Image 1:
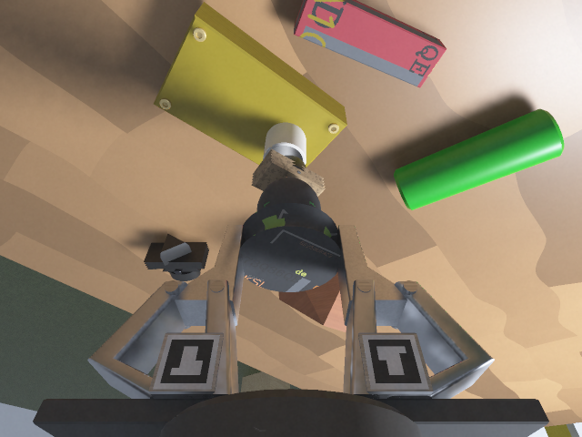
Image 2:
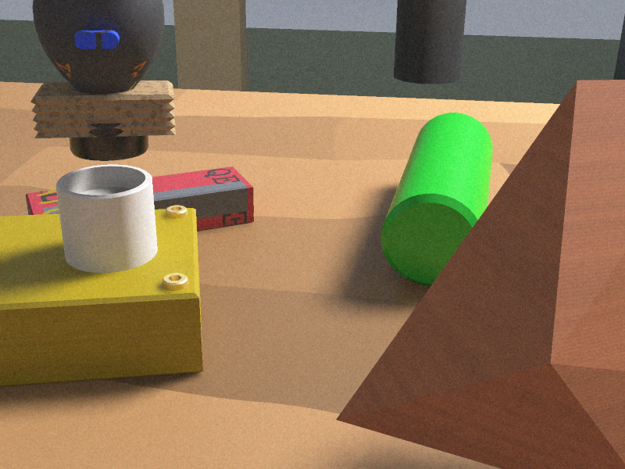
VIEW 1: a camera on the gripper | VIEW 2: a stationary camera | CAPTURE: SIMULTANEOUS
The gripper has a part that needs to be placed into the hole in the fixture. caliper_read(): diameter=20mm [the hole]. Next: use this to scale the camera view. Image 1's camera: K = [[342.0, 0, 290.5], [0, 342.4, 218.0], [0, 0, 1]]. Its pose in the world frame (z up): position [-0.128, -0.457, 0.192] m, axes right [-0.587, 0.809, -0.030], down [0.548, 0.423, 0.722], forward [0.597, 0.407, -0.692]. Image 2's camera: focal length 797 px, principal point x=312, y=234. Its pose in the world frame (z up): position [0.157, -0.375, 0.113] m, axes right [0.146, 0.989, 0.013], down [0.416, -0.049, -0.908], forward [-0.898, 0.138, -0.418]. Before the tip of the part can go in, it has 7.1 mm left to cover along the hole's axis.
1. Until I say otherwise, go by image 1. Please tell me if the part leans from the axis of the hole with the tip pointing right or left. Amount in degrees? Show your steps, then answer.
Tip at x=288, y=169
50 mm back along its center line: x=289, y=240
If it were straight, that would be at x=284, y=243
The difference has a component of 4.9 px right
At about 2.38 px/mm, that's 4.9 / 2.38 = 2.1 mm
Its tail end leans asin(2.1 / 50) = 2° that way, so its tip points left
Answer: Left, 2°
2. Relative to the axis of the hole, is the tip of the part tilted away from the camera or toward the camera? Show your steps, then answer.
If it were straight, the part would be seen about 38° from end-on
It's seen about 36° from end-on
Its tail end leans 38 - 36 = 2° toward the camera, so its tip points away from the camera
Answer: Away
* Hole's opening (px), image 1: x=284, y=161
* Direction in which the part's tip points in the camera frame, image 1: [-0.01, -0.70, 0.71]
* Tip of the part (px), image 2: x=110, y=150
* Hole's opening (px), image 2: x=104, y=179
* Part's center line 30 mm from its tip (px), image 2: x=100, y=25
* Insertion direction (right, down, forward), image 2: [-0.01, 0.91, 0.42]
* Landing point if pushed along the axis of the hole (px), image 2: x=112, y=177
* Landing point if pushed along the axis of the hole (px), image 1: x=288, y=161
